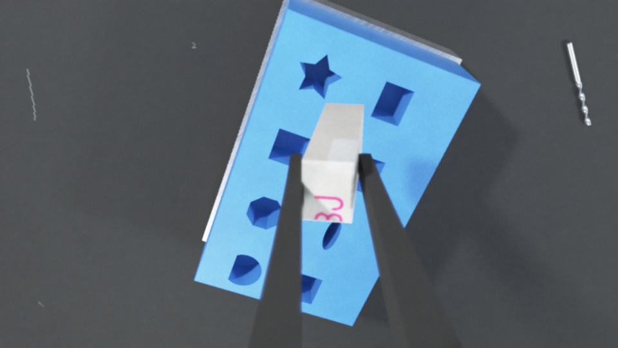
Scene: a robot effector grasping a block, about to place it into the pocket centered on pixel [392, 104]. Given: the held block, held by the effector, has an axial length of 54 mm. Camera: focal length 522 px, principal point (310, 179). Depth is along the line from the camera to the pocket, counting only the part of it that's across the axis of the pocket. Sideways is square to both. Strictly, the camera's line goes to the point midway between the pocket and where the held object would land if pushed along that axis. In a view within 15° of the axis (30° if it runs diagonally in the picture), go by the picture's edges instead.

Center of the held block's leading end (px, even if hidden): (344, 126)
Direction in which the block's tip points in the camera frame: [0.14, -0.39, 0.91]
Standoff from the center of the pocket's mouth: 52.7 mm
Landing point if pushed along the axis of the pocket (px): (335, 83)
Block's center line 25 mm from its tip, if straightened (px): (350, 156)
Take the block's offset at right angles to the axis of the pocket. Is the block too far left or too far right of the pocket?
left
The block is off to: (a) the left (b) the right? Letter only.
a
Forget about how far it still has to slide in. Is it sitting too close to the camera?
Yes
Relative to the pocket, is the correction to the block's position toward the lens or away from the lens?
Away from the lens
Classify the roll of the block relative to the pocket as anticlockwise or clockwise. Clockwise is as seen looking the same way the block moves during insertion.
Anticlockwise
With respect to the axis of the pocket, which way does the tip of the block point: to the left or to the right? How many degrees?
7° right
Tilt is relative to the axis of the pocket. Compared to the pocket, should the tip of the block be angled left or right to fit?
Left.
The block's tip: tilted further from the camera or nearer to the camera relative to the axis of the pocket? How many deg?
6° further
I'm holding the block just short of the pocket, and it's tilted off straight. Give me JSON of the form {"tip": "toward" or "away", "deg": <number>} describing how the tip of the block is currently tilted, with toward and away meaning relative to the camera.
{"tip": "away", "deg": 6}
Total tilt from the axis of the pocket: 9°
